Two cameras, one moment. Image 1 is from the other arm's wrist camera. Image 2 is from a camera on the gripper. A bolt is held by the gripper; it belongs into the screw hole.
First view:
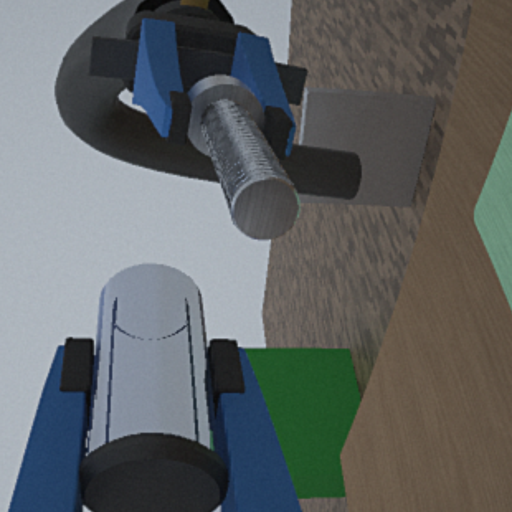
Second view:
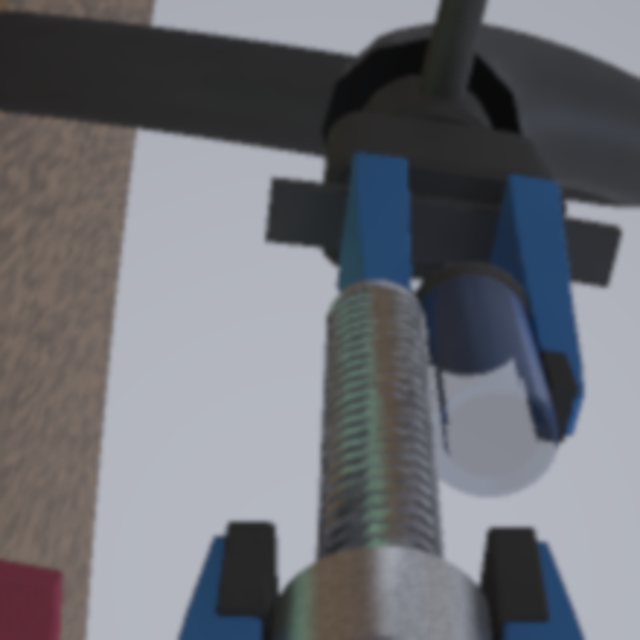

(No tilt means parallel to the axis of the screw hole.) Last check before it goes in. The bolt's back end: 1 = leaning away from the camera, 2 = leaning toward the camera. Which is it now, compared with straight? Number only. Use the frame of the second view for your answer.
1
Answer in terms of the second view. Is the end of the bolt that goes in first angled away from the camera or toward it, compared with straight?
toward
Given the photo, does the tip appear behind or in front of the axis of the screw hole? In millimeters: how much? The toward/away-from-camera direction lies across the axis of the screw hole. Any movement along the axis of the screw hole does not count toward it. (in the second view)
in front, 29 mm
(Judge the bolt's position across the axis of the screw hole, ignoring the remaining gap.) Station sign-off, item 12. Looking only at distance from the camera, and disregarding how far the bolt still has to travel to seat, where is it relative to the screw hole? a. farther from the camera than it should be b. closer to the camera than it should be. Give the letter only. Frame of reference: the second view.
b
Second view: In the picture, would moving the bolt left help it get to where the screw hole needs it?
No
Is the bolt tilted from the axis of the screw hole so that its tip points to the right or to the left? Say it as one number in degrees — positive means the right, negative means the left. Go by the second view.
1
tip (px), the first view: (266, 210)
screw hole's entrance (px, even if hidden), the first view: (150, 305)
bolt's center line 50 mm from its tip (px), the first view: (232, 137)
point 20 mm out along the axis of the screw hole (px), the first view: (149, 255)
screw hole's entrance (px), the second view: (492, 442)
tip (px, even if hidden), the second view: (374, 320)
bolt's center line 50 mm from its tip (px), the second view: (379, 534)
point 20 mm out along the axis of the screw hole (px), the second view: (504, 509)
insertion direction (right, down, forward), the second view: [0.03, -0.64, 0.77]
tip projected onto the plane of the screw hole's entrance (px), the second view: (374, 306)
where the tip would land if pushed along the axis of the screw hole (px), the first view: (270, 222)
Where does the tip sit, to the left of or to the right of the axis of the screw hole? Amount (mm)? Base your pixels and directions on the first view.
right, 29 mm
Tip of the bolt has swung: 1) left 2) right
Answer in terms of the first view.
2
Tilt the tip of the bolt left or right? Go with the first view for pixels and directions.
Left
